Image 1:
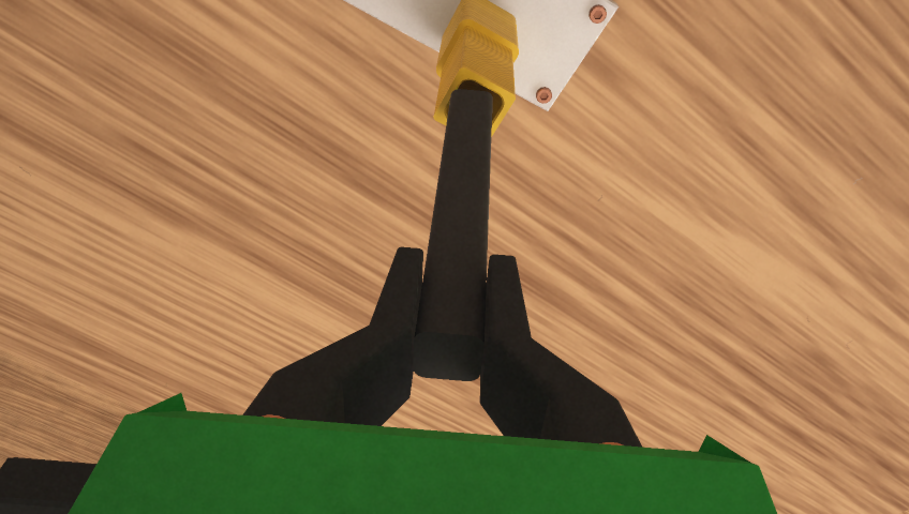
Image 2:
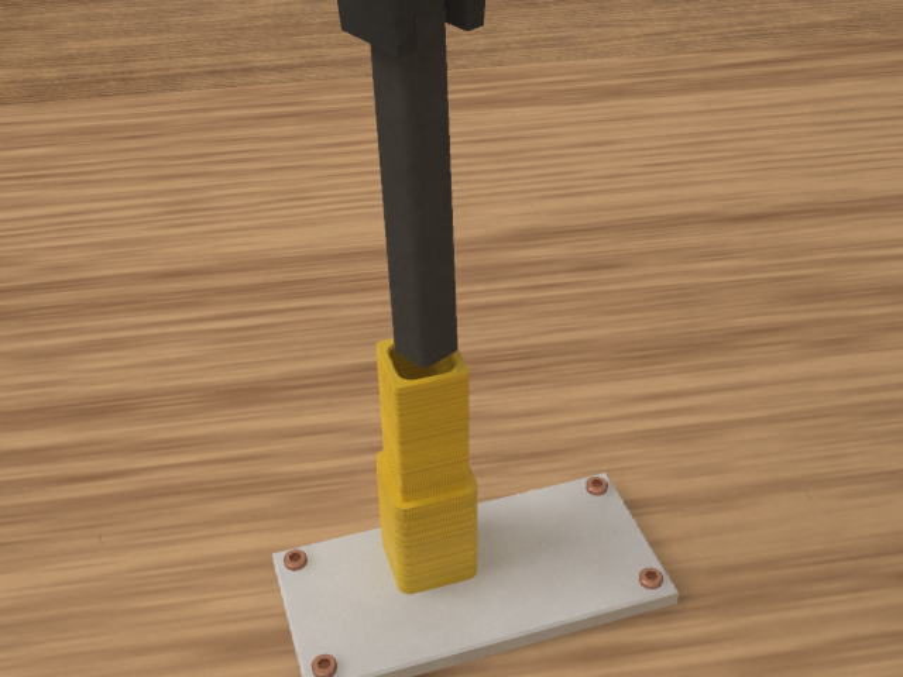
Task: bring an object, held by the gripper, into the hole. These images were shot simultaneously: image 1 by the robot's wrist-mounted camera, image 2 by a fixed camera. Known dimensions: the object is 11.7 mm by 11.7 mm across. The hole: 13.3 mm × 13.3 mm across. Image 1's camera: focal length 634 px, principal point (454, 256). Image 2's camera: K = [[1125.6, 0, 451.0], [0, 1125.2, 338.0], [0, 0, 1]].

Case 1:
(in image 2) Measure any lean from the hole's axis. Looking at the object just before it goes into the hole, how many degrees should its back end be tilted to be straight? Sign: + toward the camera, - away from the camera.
+2°
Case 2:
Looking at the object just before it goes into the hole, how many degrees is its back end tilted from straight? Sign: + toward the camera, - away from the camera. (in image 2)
-2°
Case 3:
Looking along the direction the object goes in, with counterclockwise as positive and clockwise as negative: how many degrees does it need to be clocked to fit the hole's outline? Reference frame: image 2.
-25°
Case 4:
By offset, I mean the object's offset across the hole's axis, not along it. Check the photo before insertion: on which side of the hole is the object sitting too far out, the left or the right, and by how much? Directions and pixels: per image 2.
The right, 1.0 mm
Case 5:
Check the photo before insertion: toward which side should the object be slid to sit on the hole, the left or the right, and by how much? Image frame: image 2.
The left, 1.0 mm
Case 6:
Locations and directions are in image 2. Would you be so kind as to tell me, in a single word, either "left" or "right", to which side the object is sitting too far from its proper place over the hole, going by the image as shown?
right
